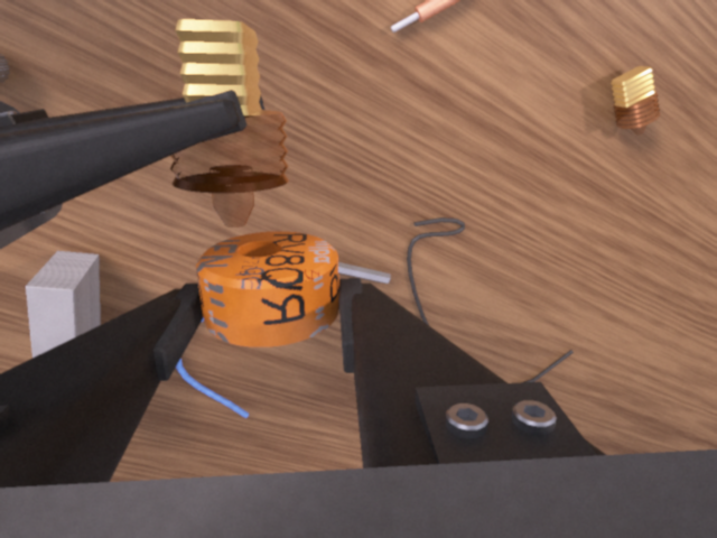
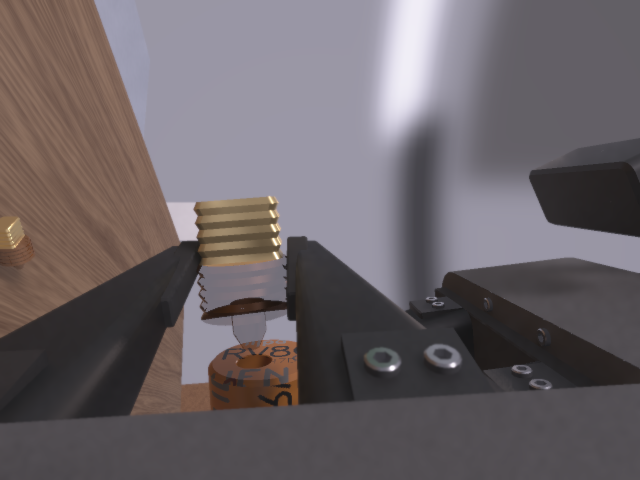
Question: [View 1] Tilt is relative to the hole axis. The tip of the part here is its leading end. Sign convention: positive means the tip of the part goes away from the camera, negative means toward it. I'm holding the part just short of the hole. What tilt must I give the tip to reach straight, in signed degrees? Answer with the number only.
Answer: 2
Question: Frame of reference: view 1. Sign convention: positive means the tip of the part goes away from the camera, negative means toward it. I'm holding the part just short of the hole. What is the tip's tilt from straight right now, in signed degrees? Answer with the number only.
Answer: -2
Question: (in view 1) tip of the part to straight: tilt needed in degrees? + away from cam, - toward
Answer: +2°
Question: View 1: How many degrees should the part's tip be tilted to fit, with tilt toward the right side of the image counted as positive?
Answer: 2°
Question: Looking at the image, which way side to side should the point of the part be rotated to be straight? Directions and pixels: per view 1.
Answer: Right
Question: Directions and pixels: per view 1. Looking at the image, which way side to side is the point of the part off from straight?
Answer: Left
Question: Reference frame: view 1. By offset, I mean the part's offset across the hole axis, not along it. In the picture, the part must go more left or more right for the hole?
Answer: More right
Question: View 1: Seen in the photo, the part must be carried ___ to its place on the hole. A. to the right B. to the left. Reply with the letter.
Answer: A
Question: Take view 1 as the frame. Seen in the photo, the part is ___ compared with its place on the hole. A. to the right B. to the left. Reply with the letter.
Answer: B
